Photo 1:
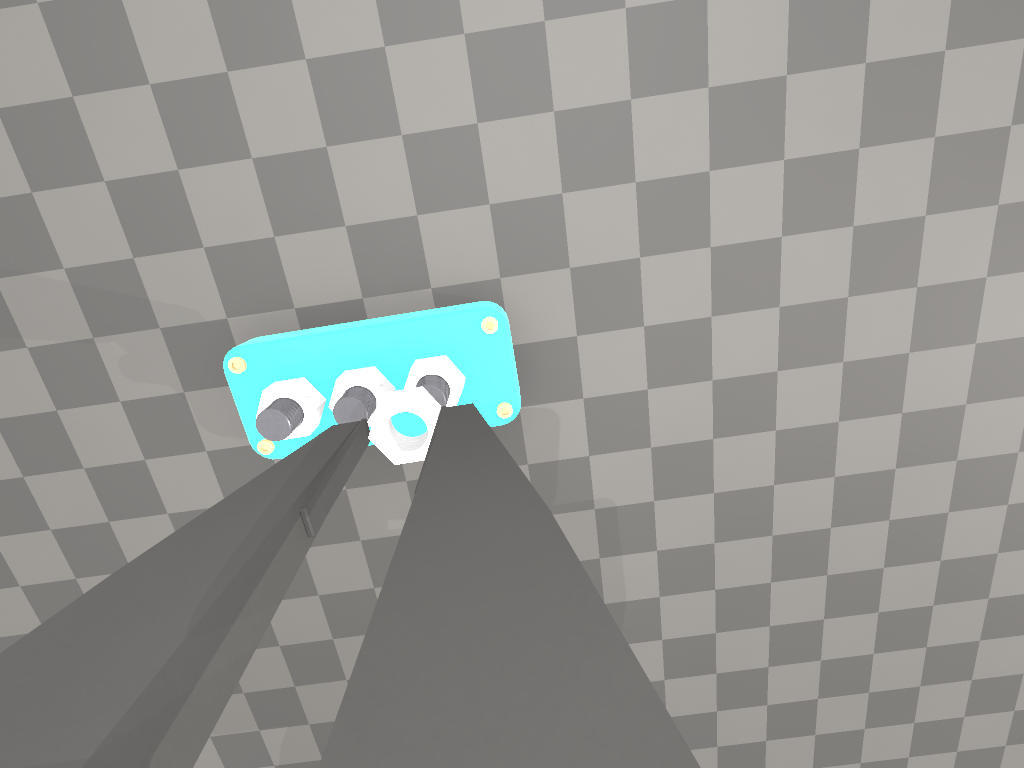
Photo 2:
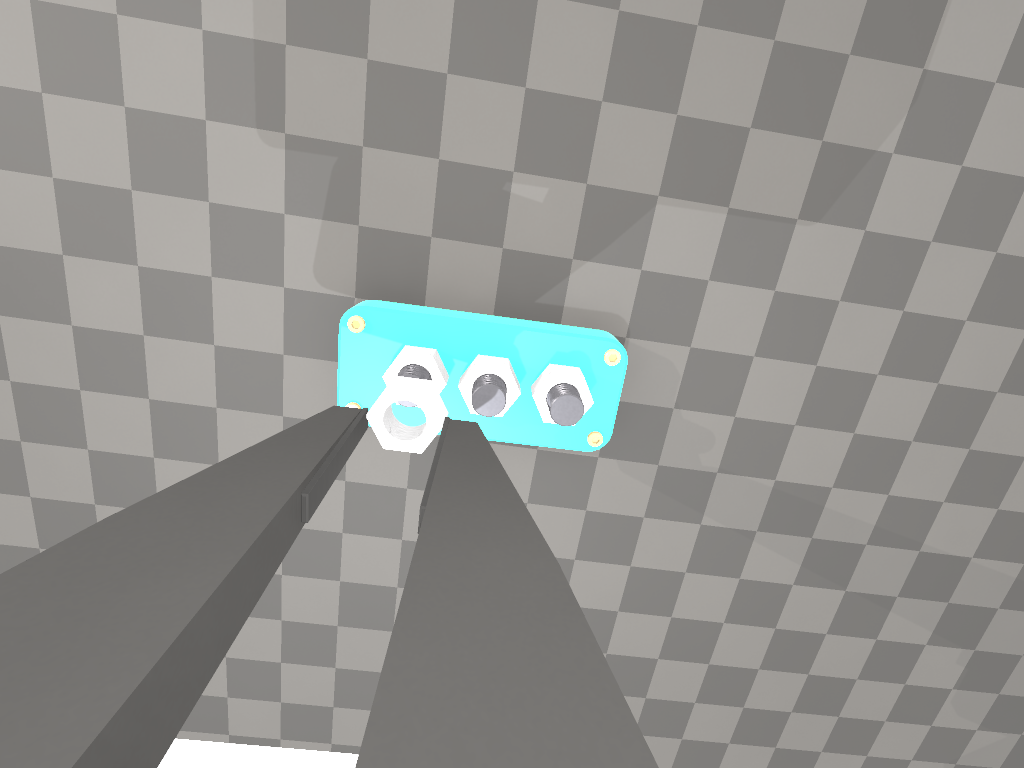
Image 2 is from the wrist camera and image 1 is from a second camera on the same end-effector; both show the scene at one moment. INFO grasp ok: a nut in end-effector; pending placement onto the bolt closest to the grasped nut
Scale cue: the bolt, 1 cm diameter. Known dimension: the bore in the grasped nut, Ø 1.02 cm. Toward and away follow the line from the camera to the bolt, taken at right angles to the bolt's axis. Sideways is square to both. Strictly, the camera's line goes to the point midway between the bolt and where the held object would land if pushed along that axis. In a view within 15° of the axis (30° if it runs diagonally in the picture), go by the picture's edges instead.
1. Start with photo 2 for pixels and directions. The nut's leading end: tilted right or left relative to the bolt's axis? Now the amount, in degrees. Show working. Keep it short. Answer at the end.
Leading end at (411, 407)
10 mm back along its center line: (403, 423)
If it were straight, that would be at (404, 423)
The difference has a component of 1.1 px left
At about 4.36 px/mm, that's 1.1 / 4.36 = 0.3 mm
Its back end leans asin(0.3 / 10) = 2° that way, so its leading end points right
Final answer: right, 2 deg
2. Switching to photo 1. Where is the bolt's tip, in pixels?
(428, 402)
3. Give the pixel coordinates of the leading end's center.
(411, 418)
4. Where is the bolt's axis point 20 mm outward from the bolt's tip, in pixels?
(416, 431)
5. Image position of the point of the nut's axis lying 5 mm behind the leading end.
(408, 426)
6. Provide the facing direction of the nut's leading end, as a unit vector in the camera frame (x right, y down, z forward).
[-0.05, -0.31, 0.95]
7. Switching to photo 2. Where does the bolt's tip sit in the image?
(408, 391)
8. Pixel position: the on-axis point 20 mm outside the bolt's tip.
(393, 419)
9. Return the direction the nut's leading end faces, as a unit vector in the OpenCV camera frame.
[0.01, -0.32, 0.95]
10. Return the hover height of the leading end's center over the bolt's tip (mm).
11.0 mm
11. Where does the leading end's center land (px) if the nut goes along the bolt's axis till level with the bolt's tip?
(418, 393)
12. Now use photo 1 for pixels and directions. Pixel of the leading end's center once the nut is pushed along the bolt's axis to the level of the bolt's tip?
(418, 403)
